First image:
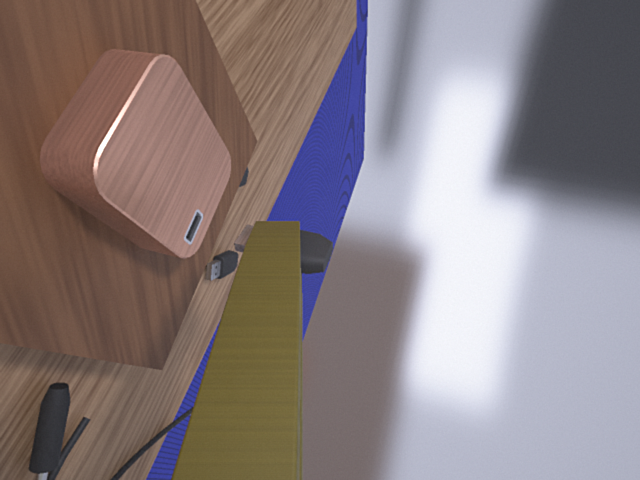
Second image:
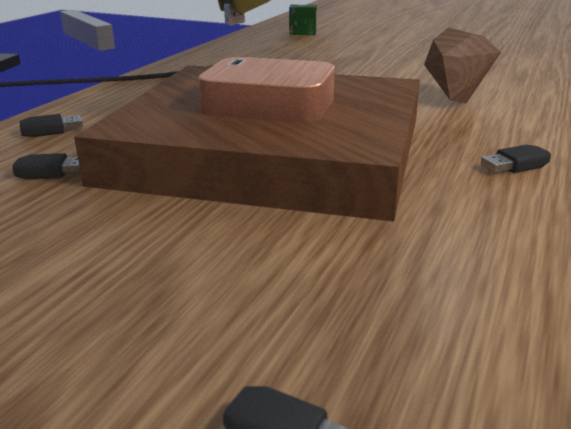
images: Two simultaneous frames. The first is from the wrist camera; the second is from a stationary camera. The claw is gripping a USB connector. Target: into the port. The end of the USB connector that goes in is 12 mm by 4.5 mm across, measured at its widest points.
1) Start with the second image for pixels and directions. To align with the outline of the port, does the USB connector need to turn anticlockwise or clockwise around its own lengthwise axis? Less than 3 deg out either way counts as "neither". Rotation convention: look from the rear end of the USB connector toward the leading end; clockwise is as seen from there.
anticlockwise
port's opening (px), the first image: (193, 226)
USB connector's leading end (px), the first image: (241, 237)
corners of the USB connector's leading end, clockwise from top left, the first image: (246, 224), (248, 232), (235, 251), (233, 242)
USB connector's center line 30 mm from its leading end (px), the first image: (311, 253)
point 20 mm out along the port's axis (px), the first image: (237, 236)
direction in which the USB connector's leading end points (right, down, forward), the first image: [-0.95, -0.21, 0.22]
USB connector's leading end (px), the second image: (235, 23)
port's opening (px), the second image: (236, 62)
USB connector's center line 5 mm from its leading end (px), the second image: (234, 14)
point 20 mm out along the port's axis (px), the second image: (235, 27)
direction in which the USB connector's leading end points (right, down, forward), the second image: [0.01, 0.89, 0.46]
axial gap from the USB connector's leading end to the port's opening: 21.9 mm
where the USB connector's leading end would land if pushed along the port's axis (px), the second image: (236, 62)
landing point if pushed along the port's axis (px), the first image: (193, 226)
